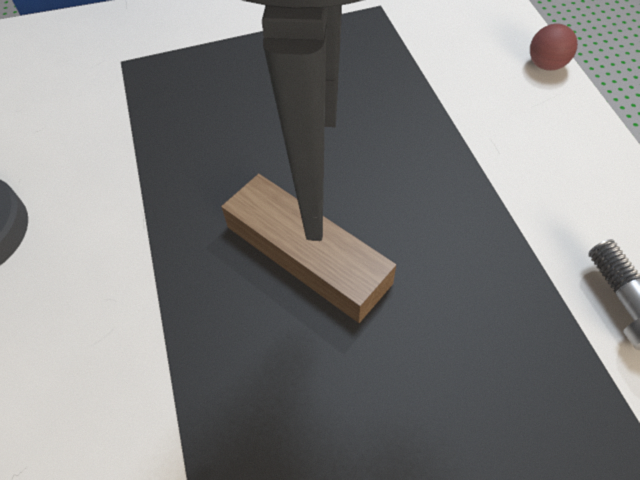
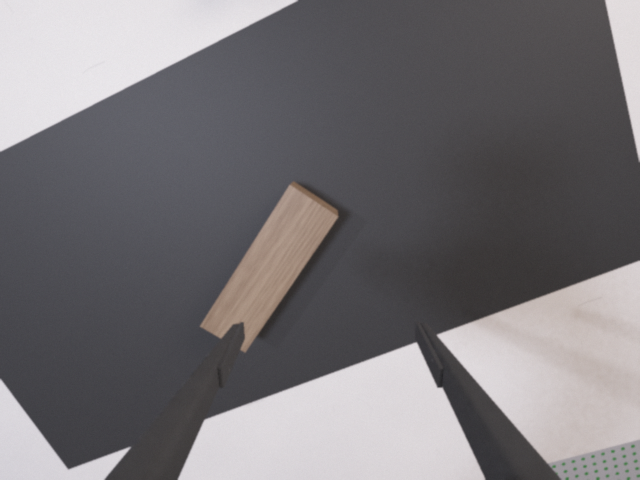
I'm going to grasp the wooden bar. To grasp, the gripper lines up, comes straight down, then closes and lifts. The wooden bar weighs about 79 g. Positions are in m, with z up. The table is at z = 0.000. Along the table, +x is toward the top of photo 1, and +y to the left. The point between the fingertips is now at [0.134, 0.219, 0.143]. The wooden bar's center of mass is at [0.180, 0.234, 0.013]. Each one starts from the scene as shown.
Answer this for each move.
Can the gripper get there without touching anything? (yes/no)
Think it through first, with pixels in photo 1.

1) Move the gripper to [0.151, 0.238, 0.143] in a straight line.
Path of the gripper's tip: [322, 177] to [282, 150]
Height above the table: 0.143 m to 0.143 m
Nothing is in the way.
Answer: yes

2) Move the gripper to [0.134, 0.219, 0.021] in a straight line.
Path of the gripper's tip: [322, 177] to [327, 297]
Height above the table: 0.143 m to 0.021 m
After 0.118 m, a finger hits the wooden bar at [327, 251].
Answer: no
